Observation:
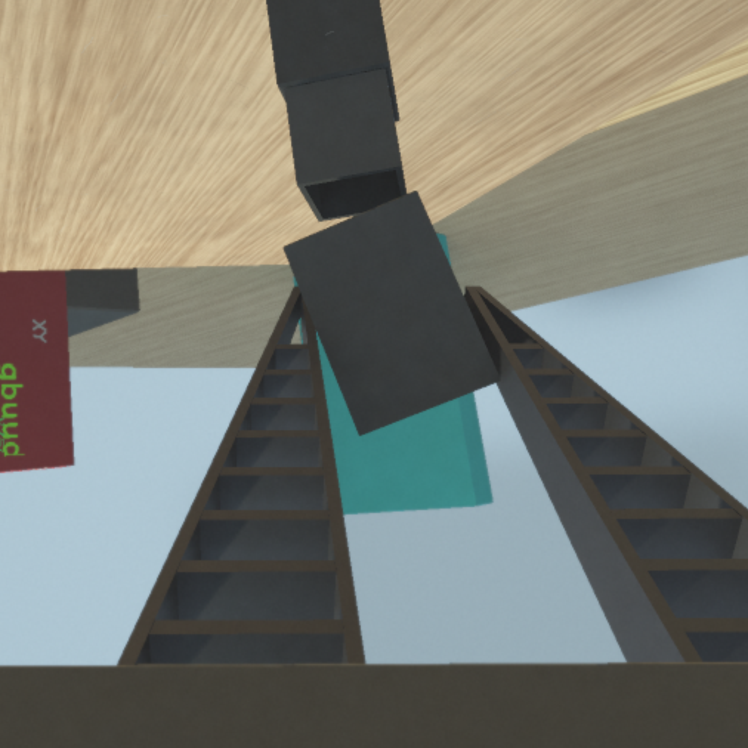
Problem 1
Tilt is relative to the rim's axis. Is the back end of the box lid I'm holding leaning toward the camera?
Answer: No.
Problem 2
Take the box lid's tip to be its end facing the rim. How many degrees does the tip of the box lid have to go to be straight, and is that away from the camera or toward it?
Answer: 7.3°, away from the camera
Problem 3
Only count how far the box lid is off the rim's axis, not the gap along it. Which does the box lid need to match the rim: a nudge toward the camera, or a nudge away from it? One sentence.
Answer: It needs a nudge away from the camera.
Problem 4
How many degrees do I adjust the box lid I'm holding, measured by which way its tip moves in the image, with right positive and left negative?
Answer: 14.3°
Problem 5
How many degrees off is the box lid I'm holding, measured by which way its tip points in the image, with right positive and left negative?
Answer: -14.3°
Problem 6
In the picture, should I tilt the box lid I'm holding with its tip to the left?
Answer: No
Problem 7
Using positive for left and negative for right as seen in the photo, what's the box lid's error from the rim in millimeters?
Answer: +1.1 mm
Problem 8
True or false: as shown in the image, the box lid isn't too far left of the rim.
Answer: False
